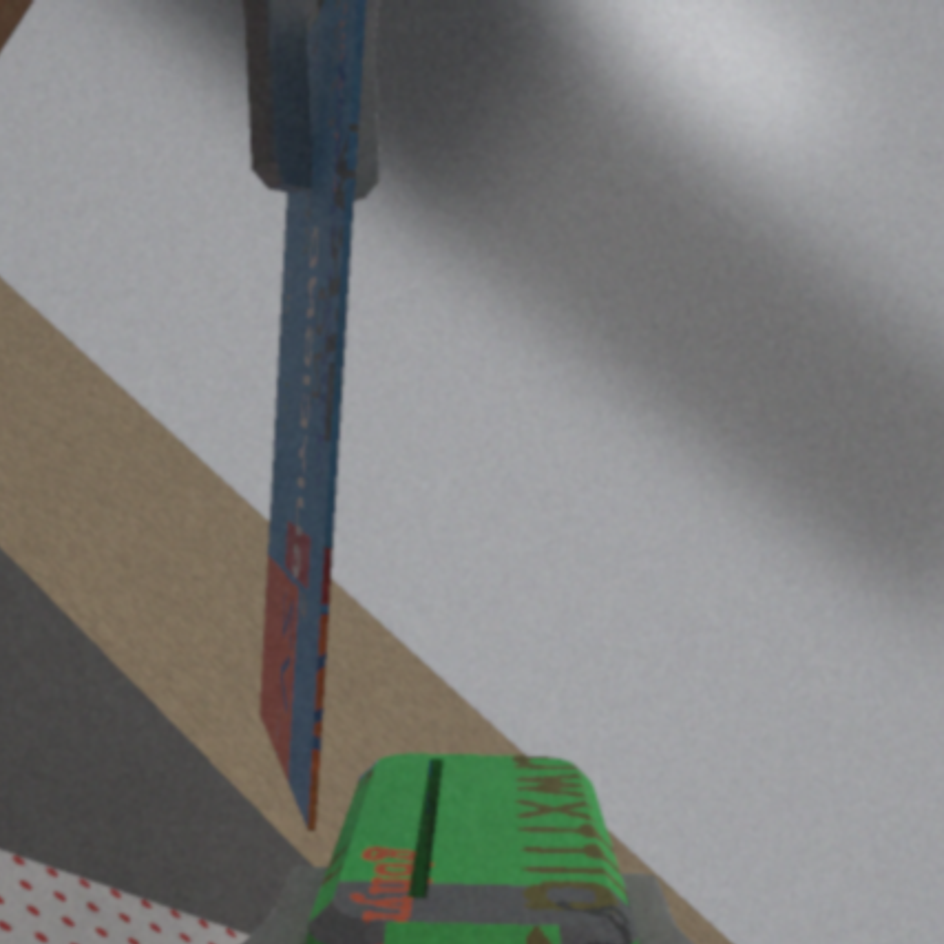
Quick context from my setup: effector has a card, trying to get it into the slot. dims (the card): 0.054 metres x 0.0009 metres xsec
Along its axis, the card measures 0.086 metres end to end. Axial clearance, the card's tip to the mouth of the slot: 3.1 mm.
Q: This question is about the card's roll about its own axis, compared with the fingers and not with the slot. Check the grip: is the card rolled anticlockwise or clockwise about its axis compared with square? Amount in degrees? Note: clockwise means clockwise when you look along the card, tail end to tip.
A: 30° clockwise

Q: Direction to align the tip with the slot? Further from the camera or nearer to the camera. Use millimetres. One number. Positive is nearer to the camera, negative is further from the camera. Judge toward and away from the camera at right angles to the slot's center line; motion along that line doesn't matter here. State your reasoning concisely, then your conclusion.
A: Tip at [283, 764], slot at [428, 816]
Gap along the axis ≈ 3.1 mm
Pushed straight in, it lands at [283, 789]
Its miss has a component of 26.9 px further from the camera
Scale that way ≈ 2.31 px/mm
Offset = 26.9 / 2.31 = 11.6 mm
=> 11.6

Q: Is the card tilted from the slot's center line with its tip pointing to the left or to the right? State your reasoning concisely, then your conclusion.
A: Tip at [283, 764]
50 mm back along its center line: [306, 340]
If it were straight, that would be at [282, 338]
The difference has a component of 24.9 px to the right
At about 8.81 px/mm, that's 24.9 / 8.81 = 2.8 mm
Its tail end leans asin(2.8 / 50) = 3° that way, so its tip points to the left
=> Left

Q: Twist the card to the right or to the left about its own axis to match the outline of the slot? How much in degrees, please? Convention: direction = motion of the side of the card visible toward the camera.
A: 14° left
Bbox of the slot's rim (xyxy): [407, 759, 443, 896]
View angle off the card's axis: 76°
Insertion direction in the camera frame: [-0.02, 0.99, 0.17]
